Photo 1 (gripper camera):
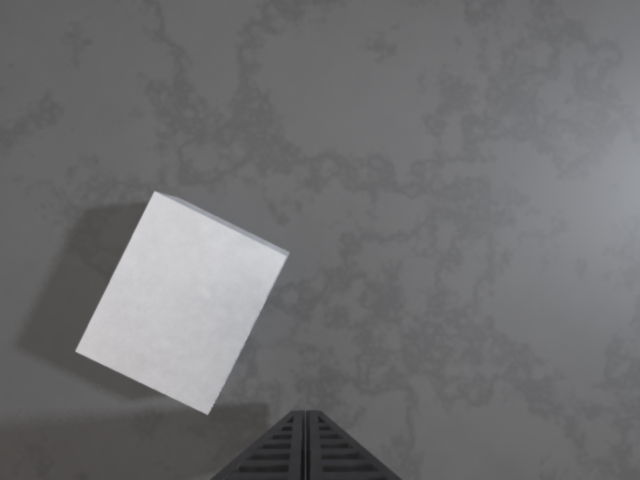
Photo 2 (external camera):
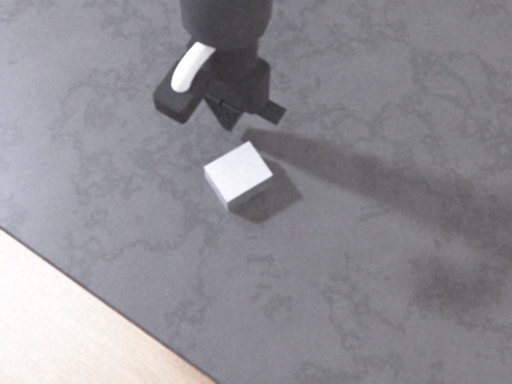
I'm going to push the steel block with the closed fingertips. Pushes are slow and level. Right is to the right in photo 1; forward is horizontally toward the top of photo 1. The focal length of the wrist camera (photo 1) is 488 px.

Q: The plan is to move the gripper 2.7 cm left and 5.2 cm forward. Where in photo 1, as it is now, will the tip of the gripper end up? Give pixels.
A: [223, 279]

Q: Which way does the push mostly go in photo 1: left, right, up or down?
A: up

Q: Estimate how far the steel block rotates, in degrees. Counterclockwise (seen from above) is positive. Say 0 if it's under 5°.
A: 26

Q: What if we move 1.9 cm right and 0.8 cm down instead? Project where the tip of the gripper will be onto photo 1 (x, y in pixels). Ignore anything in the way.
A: [361, 427]

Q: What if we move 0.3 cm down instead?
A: [305, 433]

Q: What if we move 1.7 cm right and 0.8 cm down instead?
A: [353, 426]

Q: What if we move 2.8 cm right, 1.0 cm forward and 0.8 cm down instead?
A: [386, 395]

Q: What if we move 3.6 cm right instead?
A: [415, 435]
